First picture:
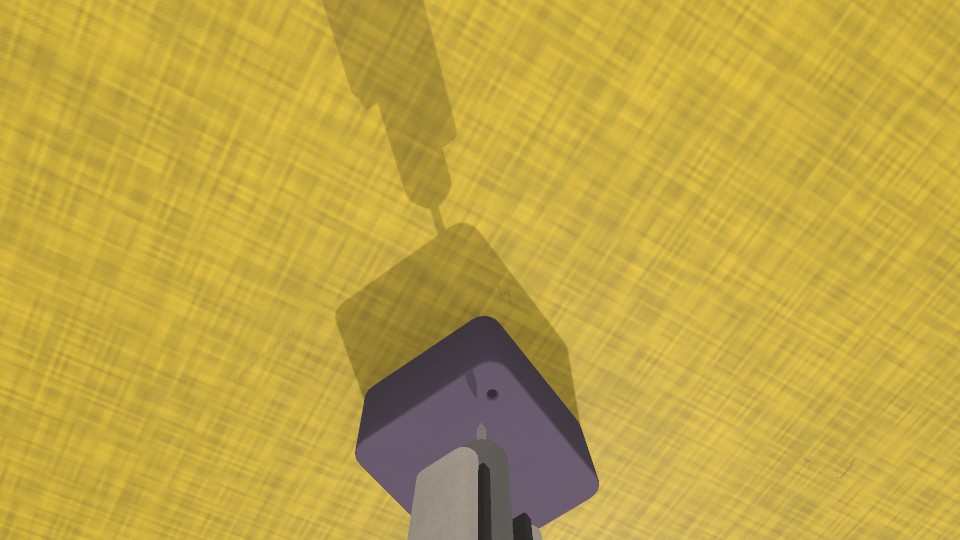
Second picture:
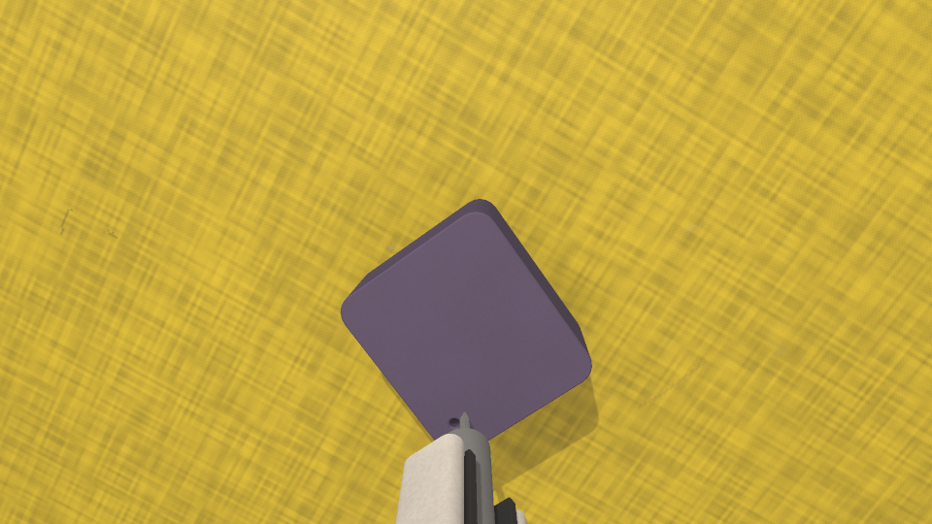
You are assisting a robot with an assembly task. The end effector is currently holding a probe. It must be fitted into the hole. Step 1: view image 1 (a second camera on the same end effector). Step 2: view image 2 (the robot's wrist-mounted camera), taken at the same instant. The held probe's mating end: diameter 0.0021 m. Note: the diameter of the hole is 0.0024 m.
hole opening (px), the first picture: x=492, y=394
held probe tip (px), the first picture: x=481, y=423
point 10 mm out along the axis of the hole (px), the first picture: x=495, y=419
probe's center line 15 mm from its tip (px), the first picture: x=481, y=460
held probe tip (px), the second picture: x=464, y=412
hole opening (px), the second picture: x=454, y=423
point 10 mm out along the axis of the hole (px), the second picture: x=451, y=443
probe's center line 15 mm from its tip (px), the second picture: x=464, y=448
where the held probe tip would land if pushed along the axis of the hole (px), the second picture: x=465, y=405
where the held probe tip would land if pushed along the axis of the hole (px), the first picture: x=480, y=413
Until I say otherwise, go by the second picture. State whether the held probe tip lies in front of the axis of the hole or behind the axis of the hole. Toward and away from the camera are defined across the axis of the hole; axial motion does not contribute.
in front
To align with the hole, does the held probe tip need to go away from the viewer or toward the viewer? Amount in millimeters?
away, 5 mm
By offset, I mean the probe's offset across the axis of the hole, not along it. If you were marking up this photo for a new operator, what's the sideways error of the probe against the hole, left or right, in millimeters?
Right, 2 mm
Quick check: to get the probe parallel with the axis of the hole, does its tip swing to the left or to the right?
right
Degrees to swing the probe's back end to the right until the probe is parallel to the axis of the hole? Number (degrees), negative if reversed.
-4
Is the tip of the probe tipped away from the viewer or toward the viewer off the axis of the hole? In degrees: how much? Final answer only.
toward, 4°
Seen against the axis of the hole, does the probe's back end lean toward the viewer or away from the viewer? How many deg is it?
away, 4°
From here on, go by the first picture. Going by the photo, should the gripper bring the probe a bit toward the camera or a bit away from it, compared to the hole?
A bit toward the camera, 5 mm.
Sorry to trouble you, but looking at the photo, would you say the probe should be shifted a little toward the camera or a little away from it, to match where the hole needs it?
toward
